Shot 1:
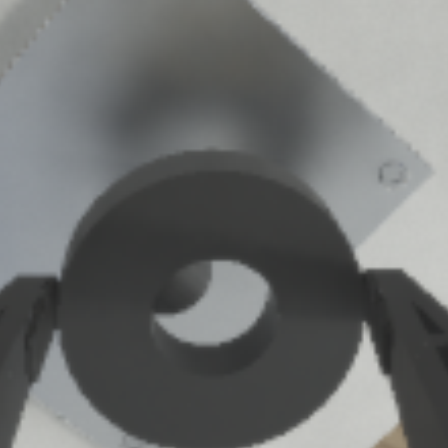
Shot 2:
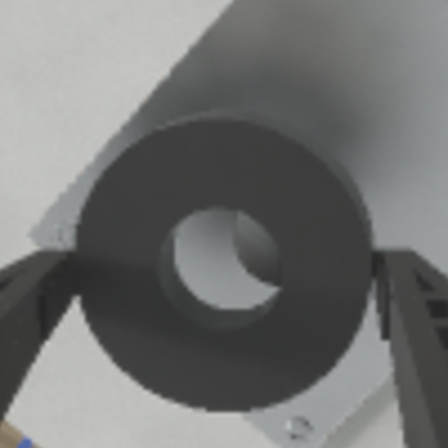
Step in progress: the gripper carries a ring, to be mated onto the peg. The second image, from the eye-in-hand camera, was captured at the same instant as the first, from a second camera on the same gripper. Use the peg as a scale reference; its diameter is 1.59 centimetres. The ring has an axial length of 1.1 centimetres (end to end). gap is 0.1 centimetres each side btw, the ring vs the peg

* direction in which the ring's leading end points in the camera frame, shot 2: [0.10, -0.24, 0.97]

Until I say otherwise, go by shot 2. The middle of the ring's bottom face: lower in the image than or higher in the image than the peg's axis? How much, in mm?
higher, 0.1 mm
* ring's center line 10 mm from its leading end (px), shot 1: (214, 317)
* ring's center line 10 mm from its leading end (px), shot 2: (221, 269)
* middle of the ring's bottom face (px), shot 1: (208, 290)
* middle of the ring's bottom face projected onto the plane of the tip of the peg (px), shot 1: (209, 269)
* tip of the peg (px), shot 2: (283, 238)
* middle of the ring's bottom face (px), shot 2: (232, 253)

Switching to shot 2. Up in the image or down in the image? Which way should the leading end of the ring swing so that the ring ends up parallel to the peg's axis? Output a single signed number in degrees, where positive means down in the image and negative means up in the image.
-1.6
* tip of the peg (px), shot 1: (161, 269)
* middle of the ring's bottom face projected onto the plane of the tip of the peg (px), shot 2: (236, 238)

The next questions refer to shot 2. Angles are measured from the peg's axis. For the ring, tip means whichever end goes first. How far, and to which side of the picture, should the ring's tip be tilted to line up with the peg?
5.5° to the left

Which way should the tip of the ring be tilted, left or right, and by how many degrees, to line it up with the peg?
Left, 5.5 degrees
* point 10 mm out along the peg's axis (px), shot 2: (281, 255)

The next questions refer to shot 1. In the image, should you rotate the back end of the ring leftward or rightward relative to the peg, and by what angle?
Leftward, 5.7°

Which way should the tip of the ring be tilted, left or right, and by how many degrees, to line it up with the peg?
Right, 5.7 degrees

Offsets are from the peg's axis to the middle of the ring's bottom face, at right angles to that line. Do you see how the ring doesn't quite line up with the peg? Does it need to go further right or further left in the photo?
It needs to go further left.

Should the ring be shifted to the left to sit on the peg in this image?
Yes
